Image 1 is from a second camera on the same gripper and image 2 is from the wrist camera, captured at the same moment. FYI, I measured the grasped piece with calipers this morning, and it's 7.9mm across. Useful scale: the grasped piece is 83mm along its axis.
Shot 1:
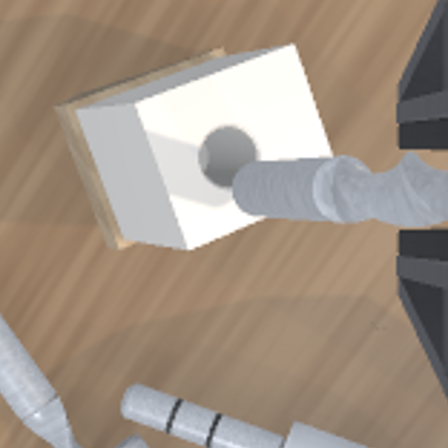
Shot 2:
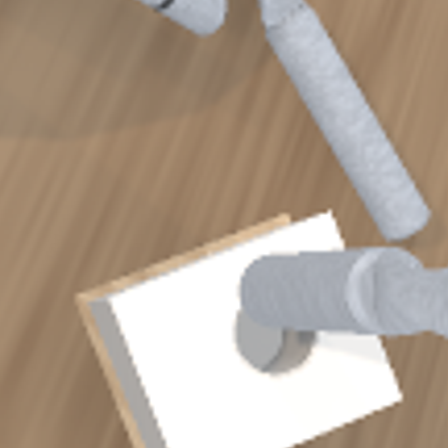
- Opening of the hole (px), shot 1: (230, 157)
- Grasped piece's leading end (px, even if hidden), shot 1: (257, 189)
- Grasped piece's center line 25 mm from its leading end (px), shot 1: (312, 189)
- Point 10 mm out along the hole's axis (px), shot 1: (256, 156)
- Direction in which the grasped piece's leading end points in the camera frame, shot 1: [-0.37, 0.00, 0.93]
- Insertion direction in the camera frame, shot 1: [-0.47, -0.02, 0.88]
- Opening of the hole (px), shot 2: (276, 333)
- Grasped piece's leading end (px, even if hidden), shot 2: (272, 291)
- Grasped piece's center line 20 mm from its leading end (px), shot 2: (330, 291)
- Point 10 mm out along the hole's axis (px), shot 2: (292, 334)
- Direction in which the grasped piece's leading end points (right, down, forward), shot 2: [-0.37, 0.00, 0.93]
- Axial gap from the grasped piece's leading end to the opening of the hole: 7 mm
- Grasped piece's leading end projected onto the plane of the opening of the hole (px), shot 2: (262, 292)
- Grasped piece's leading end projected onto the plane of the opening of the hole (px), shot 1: (239, 188)

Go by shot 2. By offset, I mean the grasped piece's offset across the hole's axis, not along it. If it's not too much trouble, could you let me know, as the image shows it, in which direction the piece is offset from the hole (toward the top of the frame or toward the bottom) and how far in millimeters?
Toward the top of the frame, 5 mm
